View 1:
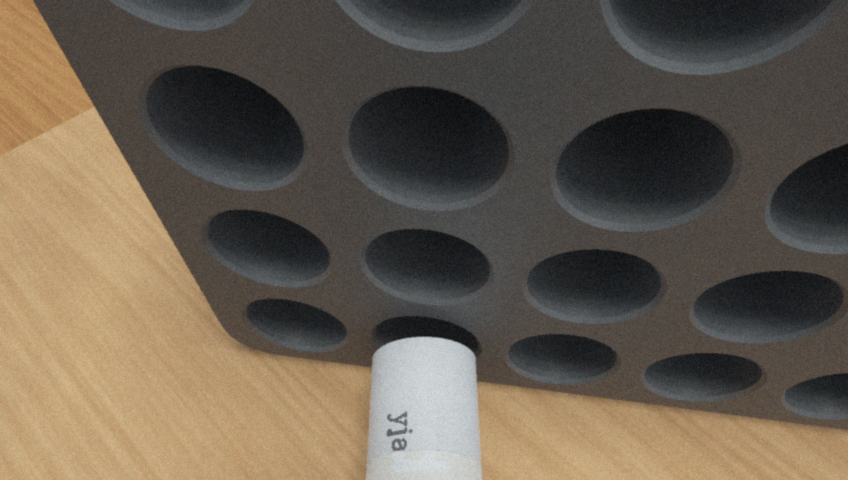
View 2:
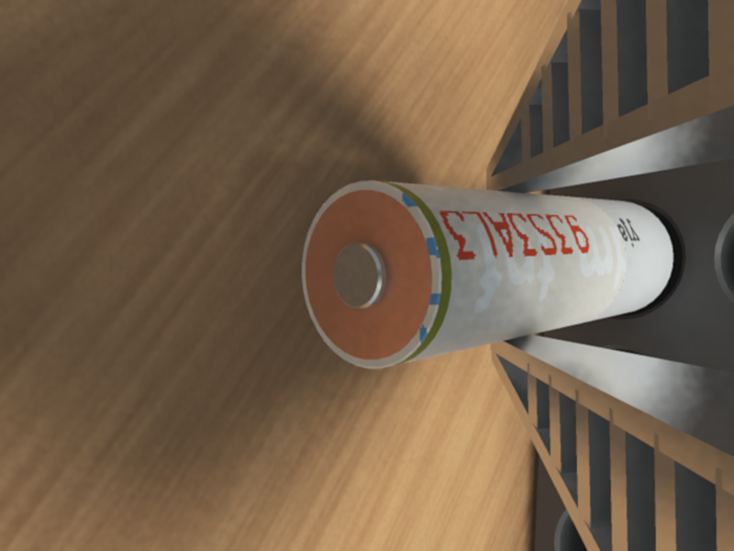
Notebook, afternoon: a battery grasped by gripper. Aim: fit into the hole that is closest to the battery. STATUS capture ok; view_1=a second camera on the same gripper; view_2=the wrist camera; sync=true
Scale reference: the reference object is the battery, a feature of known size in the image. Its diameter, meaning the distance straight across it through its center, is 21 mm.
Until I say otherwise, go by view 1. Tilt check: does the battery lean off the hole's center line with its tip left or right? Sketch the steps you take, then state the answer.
Tip at (424, 359)
20 mm back along its center line: (424, 459)
If it were straight, that would be at (408, 458)
The difference has a component of 15.0 px right
At about 5.42 px/mm, that's 15.0 / 5.42 = 2.8 mm
Its tail end leans asin(2.8 / 20) = 8° that way, so its tip points left
Final answer: left

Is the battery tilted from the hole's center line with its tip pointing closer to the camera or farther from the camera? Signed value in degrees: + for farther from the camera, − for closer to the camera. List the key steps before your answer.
If it were straight, the battery would be seen about 66° from end-on
It's seen about 65° from end-on
Its tail end leans 66 - 65 = 1° closer to the camera, so its tip points farther from the camera
Final answer: 1
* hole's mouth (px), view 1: (426, 343)
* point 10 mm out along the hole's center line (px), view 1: (419, 389)
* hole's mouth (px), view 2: (622, 259)
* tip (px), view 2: (615, 257)
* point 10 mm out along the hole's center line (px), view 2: (599, 253)
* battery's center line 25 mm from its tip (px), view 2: (552, 261)
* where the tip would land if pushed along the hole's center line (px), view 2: (623, 259)
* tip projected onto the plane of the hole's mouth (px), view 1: (426, 343)
